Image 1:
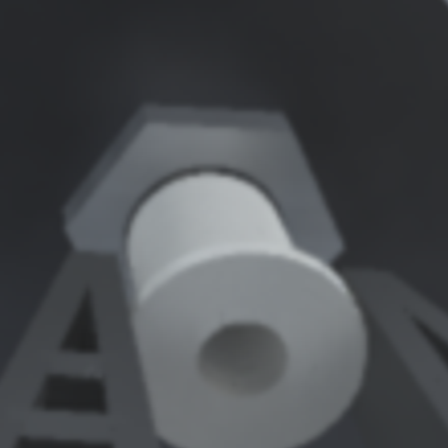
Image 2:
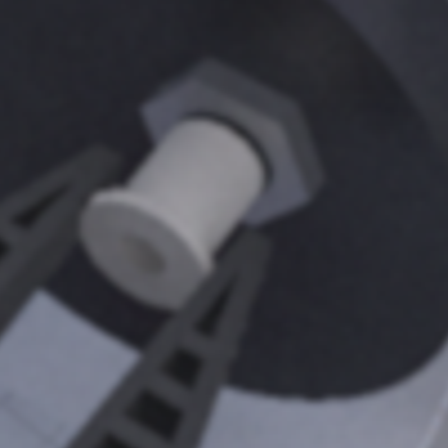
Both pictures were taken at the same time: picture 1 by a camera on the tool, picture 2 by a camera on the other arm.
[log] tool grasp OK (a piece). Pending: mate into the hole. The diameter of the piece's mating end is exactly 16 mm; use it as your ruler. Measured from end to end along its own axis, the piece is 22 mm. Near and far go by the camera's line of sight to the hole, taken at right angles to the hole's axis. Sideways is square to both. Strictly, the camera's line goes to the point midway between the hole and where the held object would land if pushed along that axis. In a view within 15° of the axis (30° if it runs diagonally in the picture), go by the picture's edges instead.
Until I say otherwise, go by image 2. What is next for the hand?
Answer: It's lined up and straight, so push it straight in.
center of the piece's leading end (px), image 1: (204, 244)
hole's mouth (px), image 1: (203, 238)
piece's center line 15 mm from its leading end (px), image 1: (229, 320)
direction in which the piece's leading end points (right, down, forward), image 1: [0.06, -0.40, 0.92]
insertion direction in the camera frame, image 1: [0.07, -0.39, 0.92]
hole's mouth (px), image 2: (223, 154)
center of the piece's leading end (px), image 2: (215, 160)
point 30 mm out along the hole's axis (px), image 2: (118, 286)
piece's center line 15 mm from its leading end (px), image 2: (165, 225)
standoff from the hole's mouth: 1.9 mm
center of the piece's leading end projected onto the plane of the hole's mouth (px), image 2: (222, 152)
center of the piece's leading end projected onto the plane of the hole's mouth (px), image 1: (201, 235)
